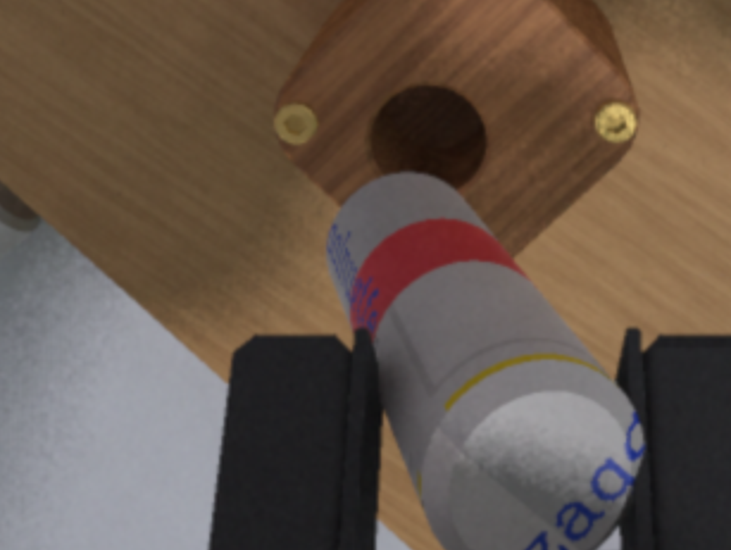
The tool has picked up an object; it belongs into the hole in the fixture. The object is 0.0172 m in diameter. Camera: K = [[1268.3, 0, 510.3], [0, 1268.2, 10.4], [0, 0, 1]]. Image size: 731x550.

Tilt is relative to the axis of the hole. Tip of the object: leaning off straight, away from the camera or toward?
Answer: Away

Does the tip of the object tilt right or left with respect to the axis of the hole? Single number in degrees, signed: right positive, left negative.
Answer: -15

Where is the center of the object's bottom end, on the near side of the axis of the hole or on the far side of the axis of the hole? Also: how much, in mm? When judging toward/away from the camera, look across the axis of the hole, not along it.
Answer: Near side, 3.1 mm

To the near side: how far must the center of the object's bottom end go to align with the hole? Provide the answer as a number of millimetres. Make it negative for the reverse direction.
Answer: -3.1
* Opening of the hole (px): (428, 142)
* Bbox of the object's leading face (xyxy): [339, 183, 459, 300]
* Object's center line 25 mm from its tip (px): (450, 326)
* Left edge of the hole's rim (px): (371, 131)
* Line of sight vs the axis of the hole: 18°
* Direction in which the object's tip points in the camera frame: [-0.27, -0.14, 0.95]
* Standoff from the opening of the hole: 46.4 mm
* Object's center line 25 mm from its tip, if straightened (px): (377, 345)
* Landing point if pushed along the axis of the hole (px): (426, 122)
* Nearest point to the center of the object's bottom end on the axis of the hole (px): (402, 269)
